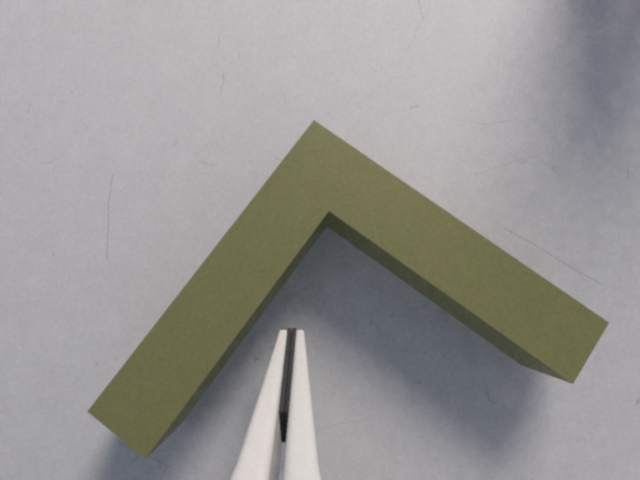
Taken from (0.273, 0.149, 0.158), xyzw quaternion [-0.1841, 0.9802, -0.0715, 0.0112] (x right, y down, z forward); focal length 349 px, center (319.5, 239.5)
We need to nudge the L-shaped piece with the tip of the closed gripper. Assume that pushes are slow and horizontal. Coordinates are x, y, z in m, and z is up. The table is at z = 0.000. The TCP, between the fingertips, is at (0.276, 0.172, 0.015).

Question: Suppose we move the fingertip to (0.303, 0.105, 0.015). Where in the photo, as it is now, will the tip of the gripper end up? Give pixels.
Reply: (291, 168)

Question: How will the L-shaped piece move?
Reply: It slides, and turns clockwise by about 25° (seen from above).
